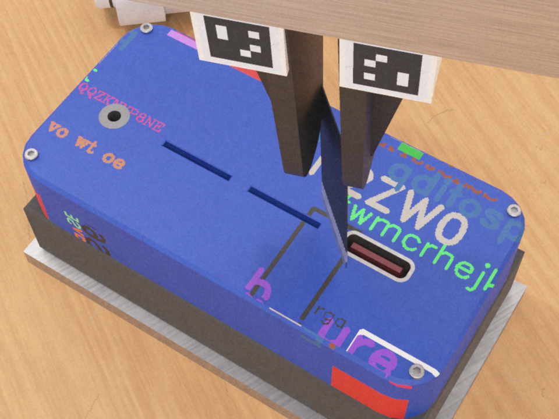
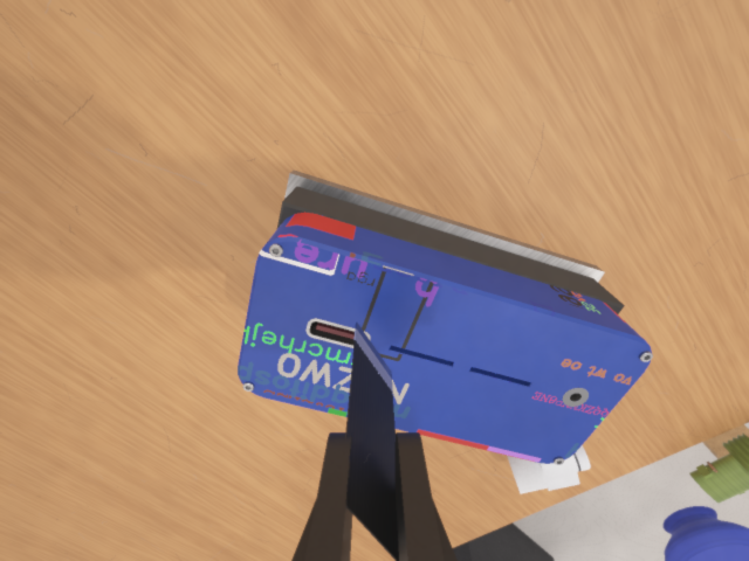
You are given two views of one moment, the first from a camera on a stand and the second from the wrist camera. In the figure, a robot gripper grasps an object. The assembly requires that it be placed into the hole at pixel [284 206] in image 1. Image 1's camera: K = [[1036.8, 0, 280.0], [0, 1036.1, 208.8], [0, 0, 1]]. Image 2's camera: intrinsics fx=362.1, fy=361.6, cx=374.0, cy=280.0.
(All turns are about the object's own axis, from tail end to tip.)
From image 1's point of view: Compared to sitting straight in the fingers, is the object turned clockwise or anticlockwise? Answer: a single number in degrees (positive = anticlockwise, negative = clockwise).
30
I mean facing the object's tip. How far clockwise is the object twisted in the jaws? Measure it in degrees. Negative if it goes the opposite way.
30
